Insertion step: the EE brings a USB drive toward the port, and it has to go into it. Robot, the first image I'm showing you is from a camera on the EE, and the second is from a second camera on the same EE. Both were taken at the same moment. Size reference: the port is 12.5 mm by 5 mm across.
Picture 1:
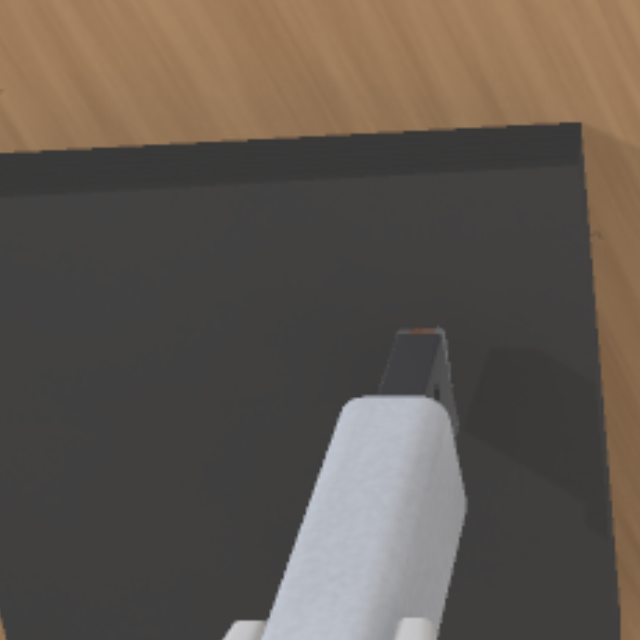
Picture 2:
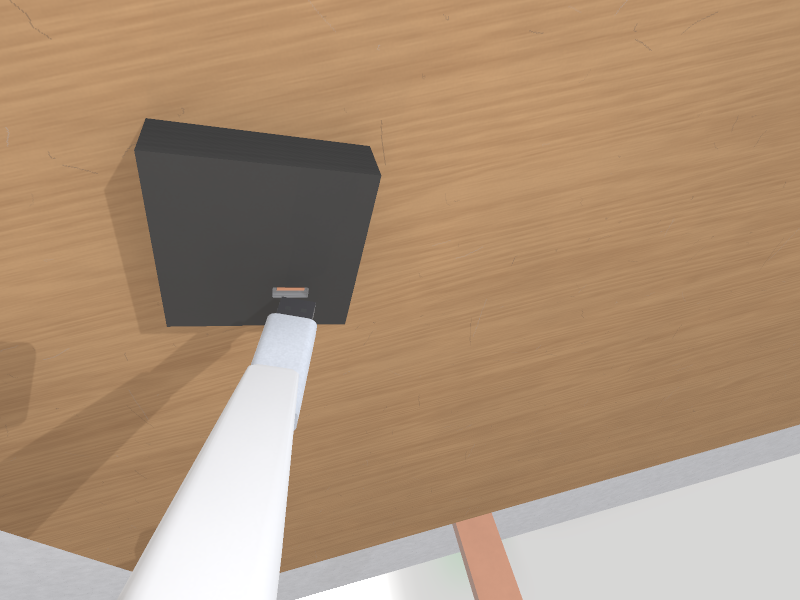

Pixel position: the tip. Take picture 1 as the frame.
(428, 379)
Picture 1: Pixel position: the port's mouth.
(427, 383)
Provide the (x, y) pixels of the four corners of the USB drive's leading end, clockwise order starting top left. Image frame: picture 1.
(396, 332), (441, 332), (459, 424), (416, 425)
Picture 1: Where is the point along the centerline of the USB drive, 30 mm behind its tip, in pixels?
(366, 596)
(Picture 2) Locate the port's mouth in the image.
(290, 292)
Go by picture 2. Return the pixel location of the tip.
(298, 303)
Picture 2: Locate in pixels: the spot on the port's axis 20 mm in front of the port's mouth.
(294, 335)
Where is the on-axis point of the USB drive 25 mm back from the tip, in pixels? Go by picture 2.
(284, 354)
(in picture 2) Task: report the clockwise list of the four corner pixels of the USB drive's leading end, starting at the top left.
(281, 295), (316, 301), (314, 311), (280, 305)
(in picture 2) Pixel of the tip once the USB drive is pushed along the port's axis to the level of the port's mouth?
(297, 294)
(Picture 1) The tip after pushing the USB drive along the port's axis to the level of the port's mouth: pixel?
(433, 362)
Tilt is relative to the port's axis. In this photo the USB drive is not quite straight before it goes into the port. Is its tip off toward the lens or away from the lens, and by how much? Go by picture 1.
Toward the lens, 16°
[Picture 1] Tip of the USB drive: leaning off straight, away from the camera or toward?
Toward
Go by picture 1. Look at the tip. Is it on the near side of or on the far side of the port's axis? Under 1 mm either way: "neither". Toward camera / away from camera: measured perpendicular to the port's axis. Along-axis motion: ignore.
Near side
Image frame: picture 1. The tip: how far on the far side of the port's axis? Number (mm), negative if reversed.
-2.6
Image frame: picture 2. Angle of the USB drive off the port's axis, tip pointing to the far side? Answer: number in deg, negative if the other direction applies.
8
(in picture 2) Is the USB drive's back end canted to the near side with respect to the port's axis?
Yes
